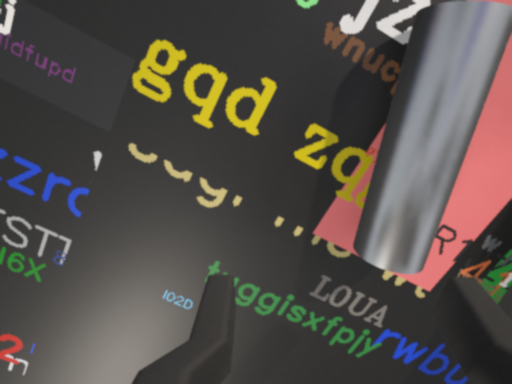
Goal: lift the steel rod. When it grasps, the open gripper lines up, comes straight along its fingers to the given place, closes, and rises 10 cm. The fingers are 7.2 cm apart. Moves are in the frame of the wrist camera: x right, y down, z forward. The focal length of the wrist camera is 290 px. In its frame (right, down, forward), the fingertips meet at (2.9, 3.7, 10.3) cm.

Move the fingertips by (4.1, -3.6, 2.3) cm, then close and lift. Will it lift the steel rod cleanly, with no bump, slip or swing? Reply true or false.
true

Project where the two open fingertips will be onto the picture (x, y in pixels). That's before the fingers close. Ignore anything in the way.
(334, 193) and (502, 194)

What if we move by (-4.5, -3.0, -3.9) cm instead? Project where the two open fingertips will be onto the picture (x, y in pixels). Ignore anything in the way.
(21, 219) and (344, 221)

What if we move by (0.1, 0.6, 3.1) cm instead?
(241, 283) and (398, 284)

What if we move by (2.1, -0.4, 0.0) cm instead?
(293, 282) and (498, 284)

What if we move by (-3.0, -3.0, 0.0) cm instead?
(150, 211) and (353, 212)
